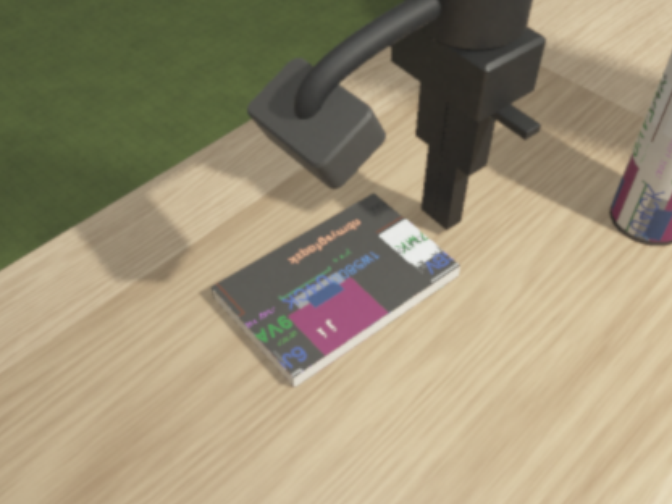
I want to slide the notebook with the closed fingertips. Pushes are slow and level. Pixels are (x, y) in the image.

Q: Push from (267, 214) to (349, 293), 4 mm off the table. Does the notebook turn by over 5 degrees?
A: No
